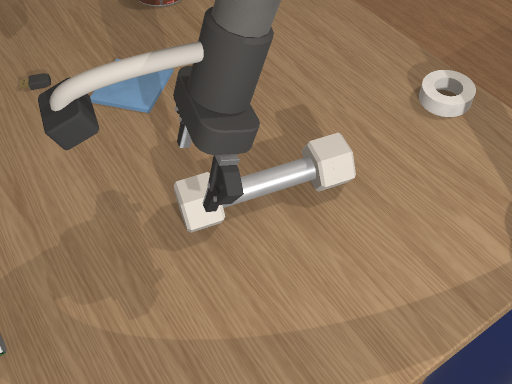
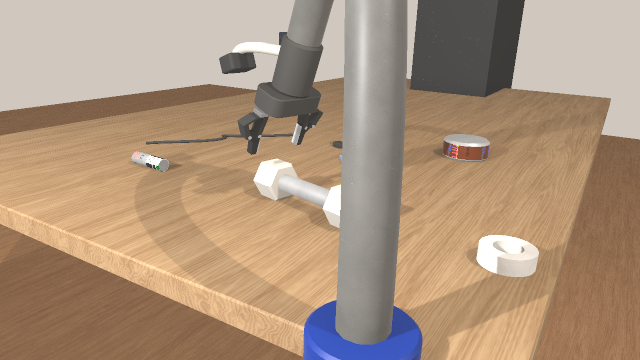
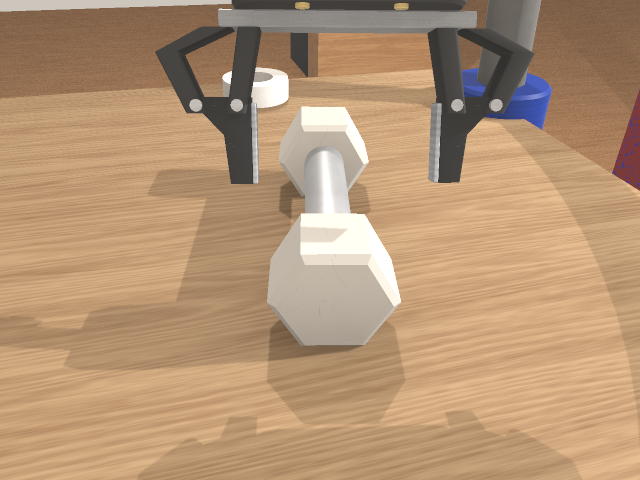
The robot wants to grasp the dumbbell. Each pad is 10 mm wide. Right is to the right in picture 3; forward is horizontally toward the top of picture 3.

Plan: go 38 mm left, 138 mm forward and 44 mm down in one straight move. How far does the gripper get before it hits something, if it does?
About 117 mm
